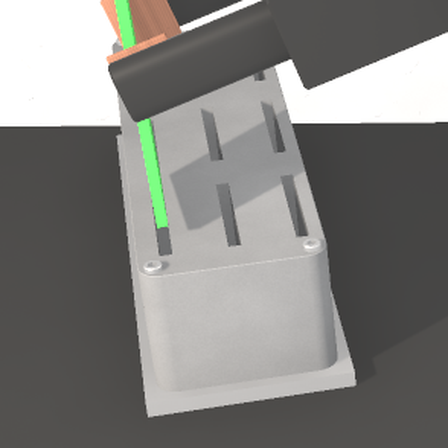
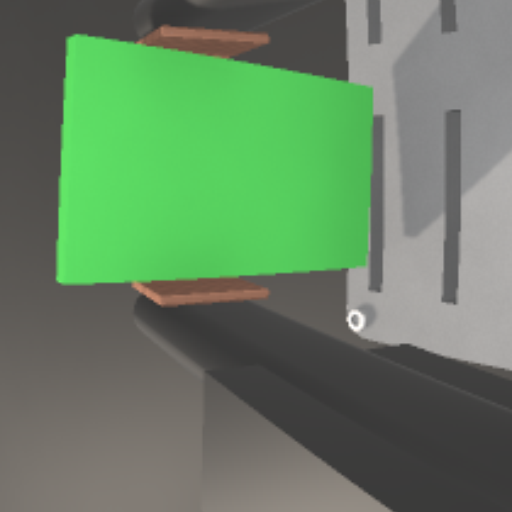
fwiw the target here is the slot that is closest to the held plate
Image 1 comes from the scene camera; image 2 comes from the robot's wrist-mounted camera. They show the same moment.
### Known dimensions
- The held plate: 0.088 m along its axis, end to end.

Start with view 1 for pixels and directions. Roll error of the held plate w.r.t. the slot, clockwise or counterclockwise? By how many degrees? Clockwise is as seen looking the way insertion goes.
0 degrees
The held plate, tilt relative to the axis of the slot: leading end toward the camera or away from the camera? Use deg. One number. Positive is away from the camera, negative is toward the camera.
-3
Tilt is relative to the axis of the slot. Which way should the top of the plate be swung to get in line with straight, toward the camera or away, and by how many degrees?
Toward the camera, 3°
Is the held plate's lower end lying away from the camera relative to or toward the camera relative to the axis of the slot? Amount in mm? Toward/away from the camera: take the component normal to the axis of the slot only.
away, 7.6 mm
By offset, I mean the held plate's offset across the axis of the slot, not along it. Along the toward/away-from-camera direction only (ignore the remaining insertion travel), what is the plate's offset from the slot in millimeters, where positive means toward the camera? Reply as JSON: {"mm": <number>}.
{"mm": -7.6}
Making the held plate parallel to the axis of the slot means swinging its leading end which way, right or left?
left
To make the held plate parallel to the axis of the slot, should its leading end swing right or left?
left
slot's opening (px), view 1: [161, 222]
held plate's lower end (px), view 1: [158, 199]
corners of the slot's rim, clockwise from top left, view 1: [150, 193], [163, 191], [172, 254], [159, 256]
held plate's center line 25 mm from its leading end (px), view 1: [147, 137]
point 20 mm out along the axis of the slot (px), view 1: [153, 174]
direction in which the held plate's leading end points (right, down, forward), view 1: [0.07, 0.85, 0.52]
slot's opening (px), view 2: [377, 204]
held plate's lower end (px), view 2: [366, 176]
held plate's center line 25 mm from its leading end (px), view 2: [301, 172]
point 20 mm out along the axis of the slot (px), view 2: [330, 207]
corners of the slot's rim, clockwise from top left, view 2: [370, 115], [384, 114], [381, 292], [368, 290]
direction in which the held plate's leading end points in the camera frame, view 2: [0.86, 0.05, 0.52]
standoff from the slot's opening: 5.8 mm
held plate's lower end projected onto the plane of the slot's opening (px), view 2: [378, 176]
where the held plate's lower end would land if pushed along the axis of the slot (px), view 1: [161, 213]
